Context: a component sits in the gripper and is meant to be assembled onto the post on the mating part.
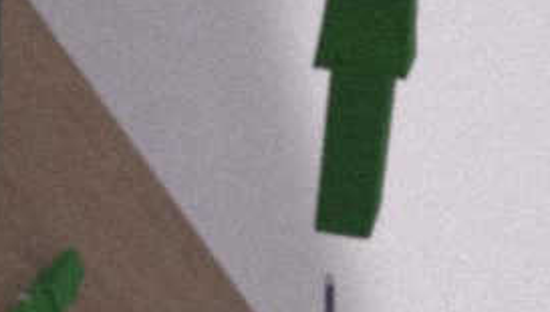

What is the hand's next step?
Swing the component's tail end 5° left and 11° away from the camera, pivoting on its leading end. Twist it 11° counterclockwise, as seen from its tail end. Shift the component 2.4 mm left. Then push it straight on.
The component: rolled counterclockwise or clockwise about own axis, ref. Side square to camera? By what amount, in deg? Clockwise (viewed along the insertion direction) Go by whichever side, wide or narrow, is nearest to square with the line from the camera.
clockwise, 6°
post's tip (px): [329, 279]
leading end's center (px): [348, 219]
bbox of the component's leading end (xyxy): [312, 199, 382, 241]
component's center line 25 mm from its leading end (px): [370, 23]
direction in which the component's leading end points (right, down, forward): [-0.09, 0.95, 0.31]
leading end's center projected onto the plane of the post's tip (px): [348, 279]
